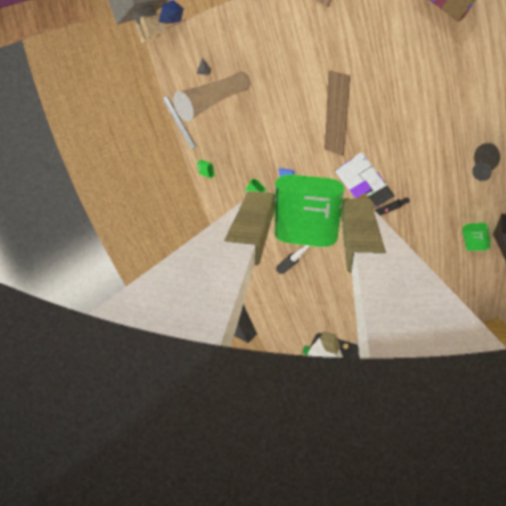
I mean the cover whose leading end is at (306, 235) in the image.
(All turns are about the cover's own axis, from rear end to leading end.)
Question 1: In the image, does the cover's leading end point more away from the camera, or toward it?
away
